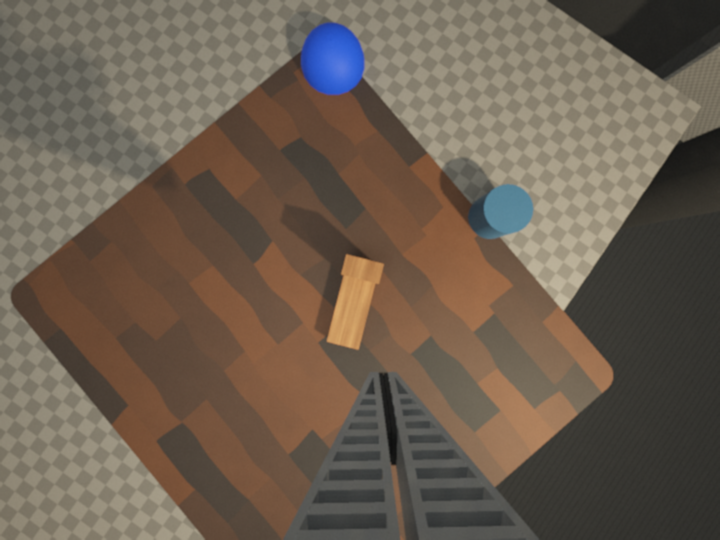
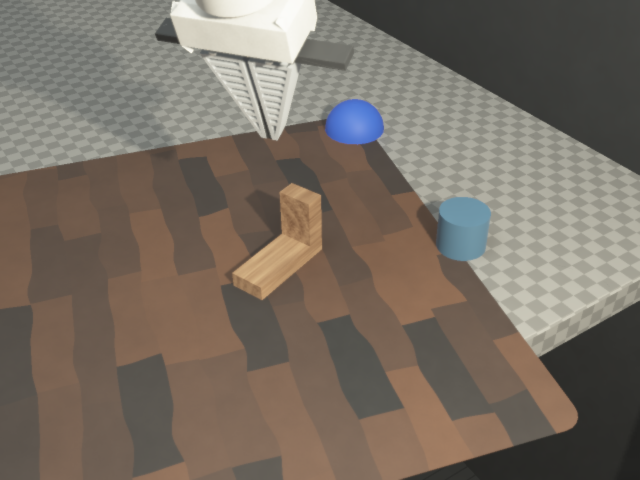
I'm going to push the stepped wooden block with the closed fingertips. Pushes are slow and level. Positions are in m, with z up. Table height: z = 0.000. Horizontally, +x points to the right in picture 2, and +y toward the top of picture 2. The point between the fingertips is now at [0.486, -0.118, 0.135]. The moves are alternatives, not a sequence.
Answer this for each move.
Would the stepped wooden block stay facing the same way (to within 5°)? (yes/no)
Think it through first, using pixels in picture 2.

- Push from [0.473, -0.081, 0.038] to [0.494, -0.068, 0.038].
Center of mass: [287, 242]
Path: [265, 219] to [293, 208]
Looking along the push, its line passes 0.009 m left of the center of mass.
Pushing on the left turns it clockwise.
Answer: no

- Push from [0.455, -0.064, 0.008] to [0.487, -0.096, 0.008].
Center of mass: [287, 242]
Path: [245, 237] to [285, 262]
Looking along the push, its line passes 0.011 m right of the center of mass.
Pushing on the right turns it counterclockwise.
Answer: no
